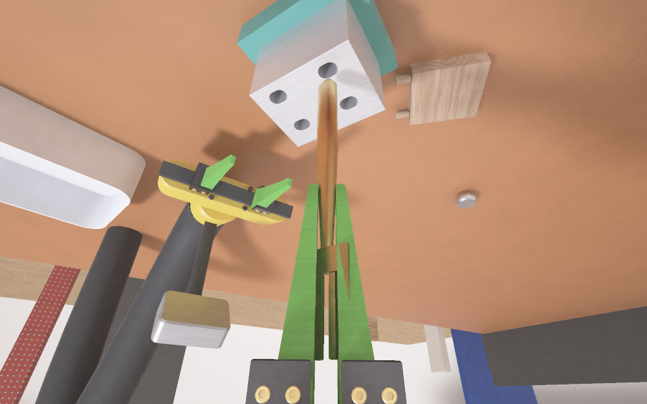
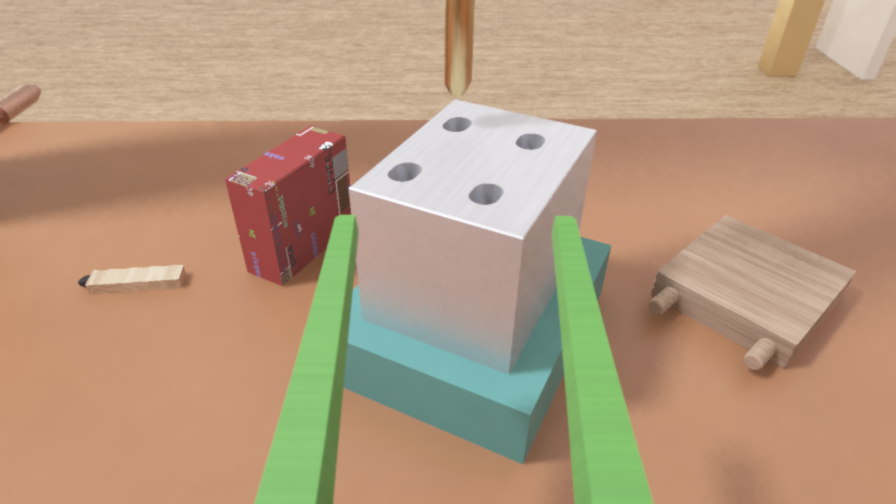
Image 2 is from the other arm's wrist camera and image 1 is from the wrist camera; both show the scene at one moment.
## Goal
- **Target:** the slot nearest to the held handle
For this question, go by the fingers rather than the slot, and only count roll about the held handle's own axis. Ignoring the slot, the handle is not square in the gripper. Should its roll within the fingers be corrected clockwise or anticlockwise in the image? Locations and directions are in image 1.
Clockwise
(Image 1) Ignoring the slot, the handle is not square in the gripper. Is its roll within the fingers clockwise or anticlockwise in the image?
Anticlockwise
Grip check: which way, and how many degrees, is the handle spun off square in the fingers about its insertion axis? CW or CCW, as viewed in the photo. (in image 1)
CCW 30.5°
